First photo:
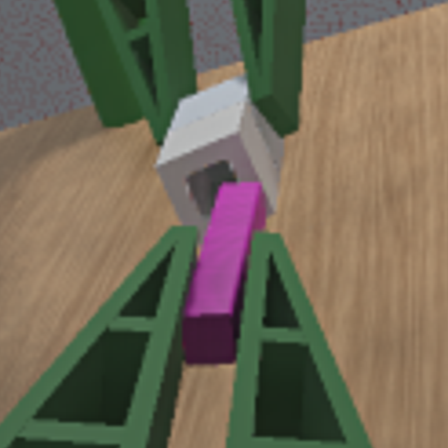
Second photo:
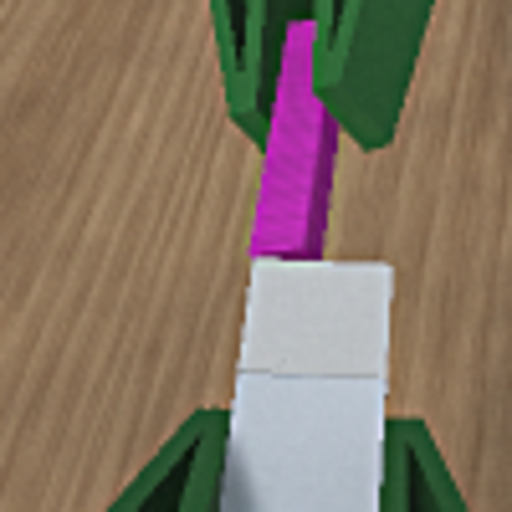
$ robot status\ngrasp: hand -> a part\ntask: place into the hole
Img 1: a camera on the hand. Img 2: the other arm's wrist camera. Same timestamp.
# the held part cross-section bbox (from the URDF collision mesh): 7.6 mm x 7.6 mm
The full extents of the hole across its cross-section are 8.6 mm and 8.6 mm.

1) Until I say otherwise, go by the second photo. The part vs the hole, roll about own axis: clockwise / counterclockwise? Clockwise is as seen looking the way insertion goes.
Clockwise

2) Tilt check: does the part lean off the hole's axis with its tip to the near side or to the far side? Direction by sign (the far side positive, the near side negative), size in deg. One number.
0

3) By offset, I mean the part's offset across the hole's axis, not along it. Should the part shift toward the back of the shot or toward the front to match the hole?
Toward the front

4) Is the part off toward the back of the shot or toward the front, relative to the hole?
Toward the back

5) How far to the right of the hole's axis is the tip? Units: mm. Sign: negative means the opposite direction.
-5.2

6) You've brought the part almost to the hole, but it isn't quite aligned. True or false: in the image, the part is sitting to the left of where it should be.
True
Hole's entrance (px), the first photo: (214, 190)
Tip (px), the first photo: (243, 203)
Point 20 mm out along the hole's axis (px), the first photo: (198, 253)
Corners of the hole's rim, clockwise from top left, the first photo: (183, 178), (226, 159), (246, 202), (203, 220)
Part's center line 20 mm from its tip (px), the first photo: (226, 271)
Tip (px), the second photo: (284, 266)
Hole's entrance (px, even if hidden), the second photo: (323, 298)
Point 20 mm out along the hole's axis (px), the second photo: (336, 157)
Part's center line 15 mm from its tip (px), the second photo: (300, 163)
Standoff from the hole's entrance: 5.1 mm
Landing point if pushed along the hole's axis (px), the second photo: (279, 304)
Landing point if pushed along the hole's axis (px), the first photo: (246, 188)
